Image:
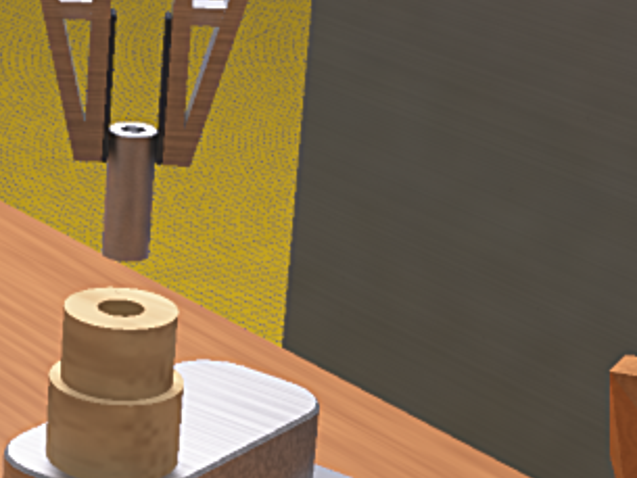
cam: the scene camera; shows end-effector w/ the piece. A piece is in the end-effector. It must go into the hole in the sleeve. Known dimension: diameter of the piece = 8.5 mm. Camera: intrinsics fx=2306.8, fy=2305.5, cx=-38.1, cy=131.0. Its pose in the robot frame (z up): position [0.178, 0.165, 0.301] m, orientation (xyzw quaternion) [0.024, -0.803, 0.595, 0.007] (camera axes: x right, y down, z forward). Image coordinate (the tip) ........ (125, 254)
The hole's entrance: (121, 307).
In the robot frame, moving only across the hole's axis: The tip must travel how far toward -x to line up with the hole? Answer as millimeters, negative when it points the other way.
+0.1
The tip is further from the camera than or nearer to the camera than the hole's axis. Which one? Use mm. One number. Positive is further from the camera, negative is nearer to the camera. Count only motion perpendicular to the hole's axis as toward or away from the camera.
-3.4
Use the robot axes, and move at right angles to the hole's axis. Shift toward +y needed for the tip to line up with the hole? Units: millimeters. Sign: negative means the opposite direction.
-3.4
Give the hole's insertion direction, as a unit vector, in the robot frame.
[0.00, 0.00, -1.00]
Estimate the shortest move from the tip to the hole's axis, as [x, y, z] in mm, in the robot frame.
[-0.1, -3.4, 0.0]
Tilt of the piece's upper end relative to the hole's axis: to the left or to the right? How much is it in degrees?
0.0 deg
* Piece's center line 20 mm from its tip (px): (132, 147)
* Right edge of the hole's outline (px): (145, 309)
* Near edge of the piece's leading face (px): (124, 262)
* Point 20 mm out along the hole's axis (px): (127, 203)
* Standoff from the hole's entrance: 11.7 mm
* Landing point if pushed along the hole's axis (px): (121, 314)
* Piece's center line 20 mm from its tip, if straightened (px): (132, 147)
